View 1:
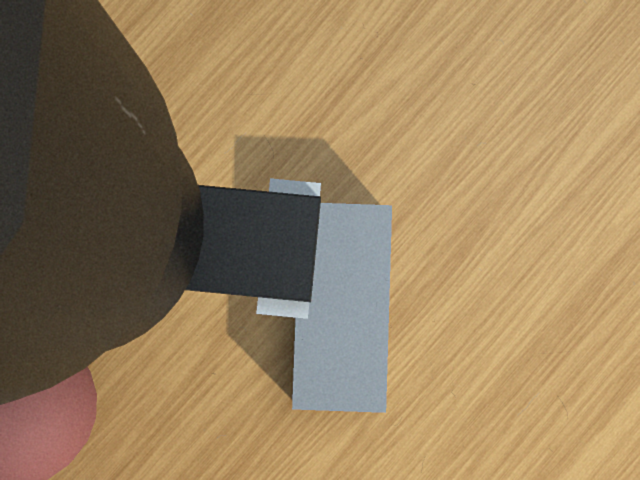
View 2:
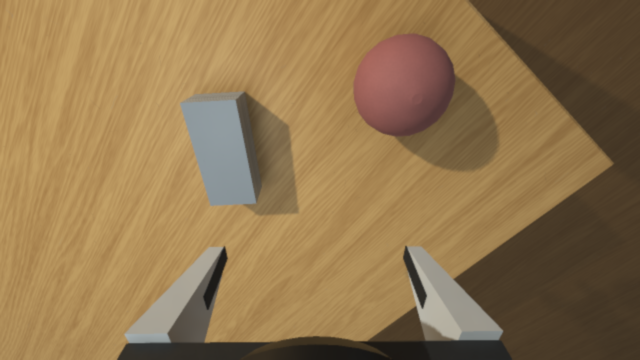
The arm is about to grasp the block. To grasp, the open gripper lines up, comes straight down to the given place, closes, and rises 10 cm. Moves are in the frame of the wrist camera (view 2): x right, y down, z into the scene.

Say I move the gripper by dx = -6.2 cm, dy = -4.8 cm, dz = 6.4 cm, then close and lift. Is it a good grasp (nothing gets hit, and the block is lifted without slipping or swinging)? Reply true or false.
true

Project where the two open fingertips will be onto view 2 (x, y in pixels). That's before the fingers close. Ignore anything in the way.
(167, 157) and (285, 157)

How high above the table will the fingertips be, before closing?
2.0 cm
